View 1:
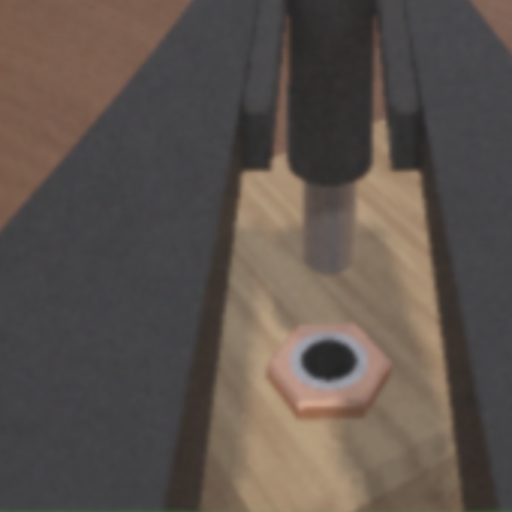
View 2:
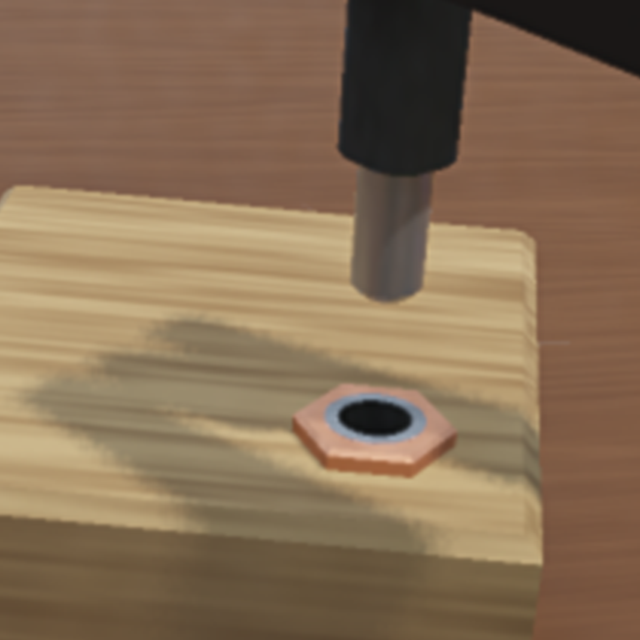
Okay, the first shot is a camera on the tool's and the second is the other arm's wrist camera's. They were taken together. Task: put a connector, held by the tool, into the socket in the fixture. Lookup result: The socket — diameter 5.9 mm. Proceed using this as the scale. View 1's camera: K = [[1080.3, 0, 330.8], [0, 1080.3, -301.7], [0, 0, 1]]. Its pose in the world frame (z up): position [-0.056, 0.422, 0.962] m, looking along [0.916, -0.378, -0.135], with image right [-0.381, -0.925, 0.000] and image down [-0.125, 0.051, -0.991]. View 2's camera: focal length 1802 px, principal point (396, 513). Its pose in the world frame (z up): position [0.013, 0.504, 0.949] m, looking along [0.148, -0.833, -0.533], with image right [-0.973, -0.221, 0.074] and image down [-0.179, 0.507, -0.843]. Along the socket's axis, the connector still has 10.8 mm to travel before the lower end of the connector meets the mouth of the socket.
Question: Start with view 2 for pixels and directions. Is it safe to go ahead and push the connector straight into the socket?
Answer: Yes. It's lined up and straight, so slide it straight in.
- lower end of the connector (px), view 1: (329, 263)
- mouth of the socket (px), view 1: (328, 360)
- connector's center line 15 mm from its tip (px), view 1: (330, 123)
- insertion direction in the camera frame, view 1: [0.00, 0.99, 0.14]
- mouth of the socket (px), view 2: (375, 418)
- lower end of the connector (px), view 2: (385, 292)
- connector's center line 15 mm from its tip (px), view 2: (402, 96)
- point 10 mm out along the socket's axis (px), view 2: (384, 301)
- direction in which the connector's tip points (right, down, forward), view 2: [-0.08, 0.85, 0.53]
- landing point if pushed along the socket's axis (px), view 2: (375, 418)
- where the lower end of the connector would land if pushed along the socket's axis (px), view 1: (329, 360)
